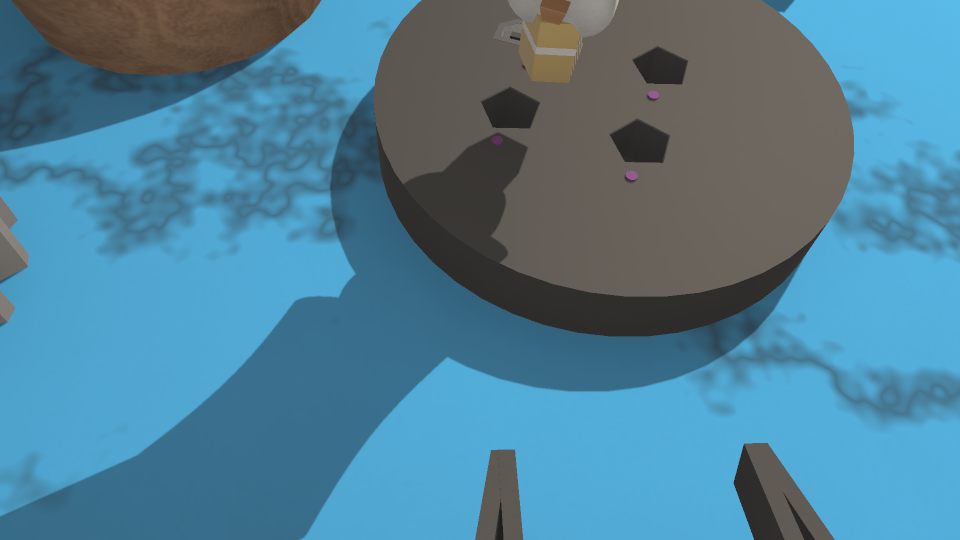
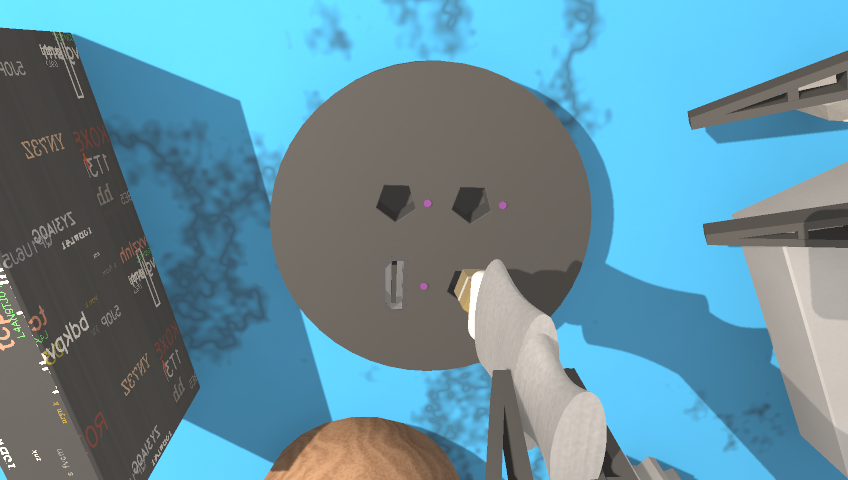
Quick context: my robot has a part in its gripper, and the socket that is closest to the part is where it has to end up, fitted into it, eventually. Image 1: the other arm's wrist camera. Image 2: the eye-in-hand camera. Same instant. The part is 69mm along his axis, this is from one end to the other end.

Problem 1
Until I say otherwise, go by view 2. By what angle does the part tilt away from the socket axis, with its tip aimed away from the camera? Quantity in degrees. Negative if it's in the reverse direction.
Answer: 1

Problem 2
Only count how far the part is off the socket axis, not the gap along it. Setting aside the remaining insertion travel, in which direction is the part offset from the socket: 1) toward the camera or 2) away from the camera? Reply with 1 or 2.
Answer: 1

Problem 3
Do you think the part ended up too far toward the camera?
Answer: Yes

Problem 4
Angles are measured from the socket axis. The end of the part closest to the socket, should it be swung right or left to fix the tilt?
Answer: It should be swung right.

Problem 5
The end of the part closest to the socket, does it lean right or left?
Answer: It leans left.
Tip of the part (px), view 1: (548, 63)
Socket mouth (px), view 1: (510, 108)
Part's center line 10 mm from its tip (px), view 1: (557, 16)
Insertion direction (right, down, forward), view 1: [-0.04, 0.55, 0.84]
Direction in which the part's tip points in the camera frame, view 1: [-0.06, 0.48, 0.88]
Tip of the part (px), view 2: (473, 284)
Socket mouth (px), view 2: (466, 286)
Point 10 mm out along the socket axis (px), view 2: (471, 301)
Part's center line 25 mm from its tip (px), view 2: (497, 324)
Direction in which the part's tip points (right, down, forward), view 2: [-0.13, -0.26, 0.96]
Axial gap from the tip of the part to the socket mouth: 12.1 mm
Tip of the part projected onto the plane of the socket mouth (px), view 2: (466, 267)
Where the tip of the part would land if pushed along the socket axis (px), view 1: (540, 116)

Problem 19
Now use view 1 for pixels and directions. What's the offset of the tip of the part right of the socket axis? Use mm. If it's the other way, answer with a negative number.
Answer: 5.4

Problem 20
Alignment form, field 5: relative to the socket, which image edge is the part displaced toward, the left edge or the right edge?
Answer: Right edge
